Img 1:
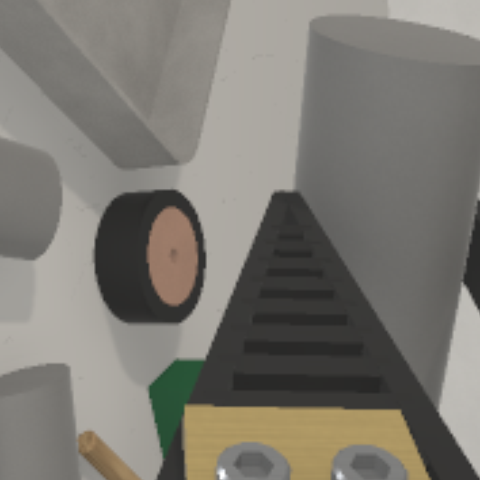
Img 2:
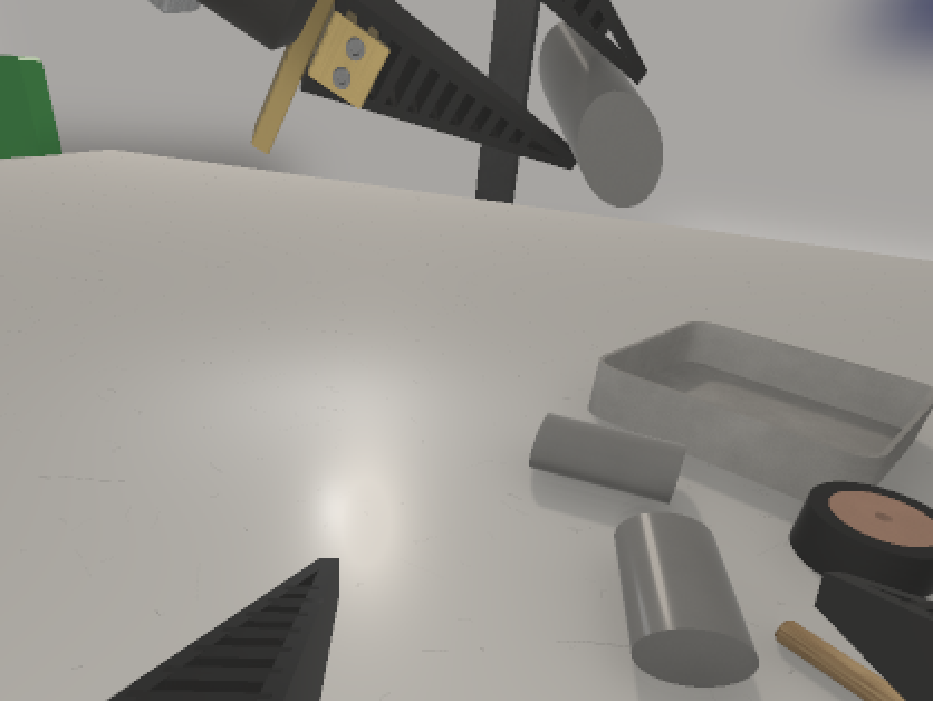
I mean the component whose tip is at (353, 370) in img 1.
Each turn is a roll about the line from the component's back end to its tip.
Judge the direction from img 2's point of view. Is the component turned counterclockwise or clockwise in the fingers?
clockwise
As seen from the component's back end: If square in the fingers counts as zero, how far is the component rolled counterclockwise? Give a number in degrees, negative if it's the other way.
23
